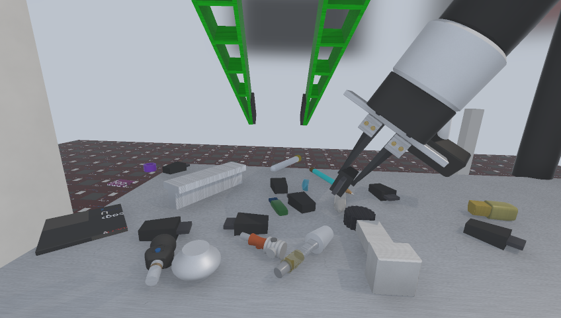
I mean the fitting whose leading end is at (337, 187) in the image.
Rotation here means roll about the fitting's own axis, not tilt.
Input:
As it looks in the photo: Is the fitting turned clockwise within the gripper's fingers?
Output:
No

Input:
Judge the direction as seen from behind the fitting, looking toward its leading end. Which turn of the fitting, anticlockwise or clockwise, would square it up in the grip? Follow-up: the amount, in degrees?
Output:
7 deg anticlockwise
